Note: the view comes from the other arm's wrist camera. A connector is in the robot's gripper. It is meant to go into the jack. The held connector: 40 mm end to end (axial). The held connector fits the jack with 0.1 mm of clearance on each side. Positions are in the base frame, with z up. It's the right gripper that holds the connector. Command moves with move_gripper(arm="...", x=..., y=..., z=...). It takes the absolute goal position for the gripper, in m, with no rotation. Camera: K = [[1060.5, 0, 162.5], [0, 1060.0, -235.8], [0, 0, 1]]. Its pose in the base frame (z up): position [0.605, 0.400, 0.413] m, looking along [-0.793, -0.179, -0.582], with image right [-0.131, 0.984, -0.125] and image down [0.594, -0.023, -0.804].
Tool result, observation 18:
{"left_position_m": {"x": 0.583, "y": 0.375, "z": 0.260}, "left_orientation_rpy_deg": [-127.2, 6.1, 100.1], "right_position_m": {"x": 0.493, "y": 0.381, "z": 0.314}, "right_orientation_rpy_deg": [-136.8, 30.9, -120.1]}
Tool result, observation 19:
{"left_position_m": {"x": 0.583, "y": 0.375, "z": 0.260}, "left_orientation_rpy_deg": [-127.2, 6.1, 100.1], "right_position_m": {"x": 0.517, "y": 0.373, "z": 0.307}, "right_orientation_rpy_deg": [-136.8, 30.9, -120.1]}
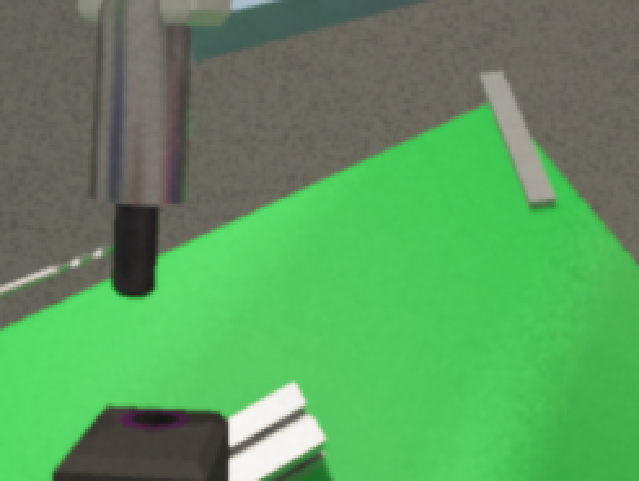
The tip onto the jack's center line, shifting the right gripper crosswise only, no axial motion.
move_gripper(arm="right", x=0.514, y=0.375, z=0.303)
